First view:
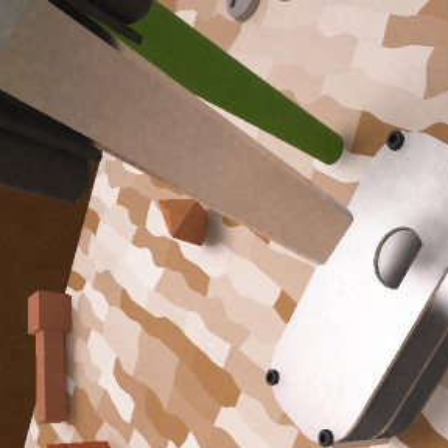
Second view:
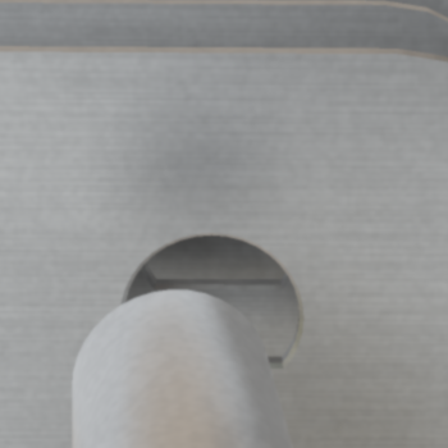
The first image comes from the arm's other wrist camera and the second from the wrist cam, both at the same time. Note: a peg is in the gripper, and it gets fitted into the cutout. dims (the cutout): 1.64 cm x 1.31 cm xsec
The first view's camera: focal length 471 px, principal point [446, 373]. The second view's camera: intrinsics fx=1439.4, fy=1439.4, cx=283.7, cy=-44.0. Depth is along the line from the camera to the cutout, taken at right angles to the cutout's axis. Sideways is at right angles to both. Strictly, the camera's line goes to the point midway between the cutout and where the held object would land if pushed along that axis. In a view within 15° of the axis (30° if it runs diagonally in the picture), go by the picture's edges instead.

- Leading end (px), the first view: [328, 234]
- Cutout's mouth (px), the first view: [397, 257]
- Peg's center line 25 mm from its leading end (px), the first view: [241, 179]
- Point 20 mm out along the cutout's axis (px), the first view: [346, 236]
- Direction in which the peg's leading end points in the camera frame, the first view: [0.47, 0.18, 0.86]
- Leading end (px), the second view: [171, 381]
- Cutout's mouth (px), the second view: [212, 318]
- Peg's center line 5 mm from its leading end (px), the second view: [176, 414]
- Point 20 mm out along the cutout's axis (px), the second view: [202, 439]
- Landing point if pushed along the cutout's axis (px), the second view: [186, 266]
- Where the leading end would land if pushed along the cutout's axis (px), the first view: [381, 256]

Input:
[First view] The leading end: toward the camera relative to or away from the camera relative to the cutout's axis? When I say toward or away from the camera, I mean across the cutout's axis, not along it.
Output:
Away

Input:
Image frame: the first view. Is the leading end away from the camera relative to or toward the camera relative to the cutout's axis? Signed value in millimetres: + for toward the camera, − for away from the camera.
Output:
-5.6

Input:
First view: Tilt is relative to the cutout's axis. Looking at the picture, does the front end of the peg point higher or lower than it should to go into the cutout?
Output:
lower

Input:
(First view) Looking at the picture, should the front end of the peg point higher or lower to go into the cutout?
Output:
higher

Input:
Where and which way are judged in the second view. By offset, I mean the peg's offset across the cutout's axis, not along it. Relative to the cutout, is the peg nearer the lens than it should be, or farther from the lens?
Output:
Nearer

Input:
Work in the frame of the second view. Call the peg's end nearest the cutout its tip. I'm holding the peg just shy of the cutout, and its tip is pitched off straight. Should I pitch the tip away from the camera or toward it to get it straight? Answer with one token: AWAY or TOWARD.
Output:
TOWARD

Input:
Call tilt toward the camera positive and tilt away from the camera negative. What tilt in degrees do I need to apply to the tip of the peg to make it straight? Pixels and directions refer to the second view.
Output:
+3°
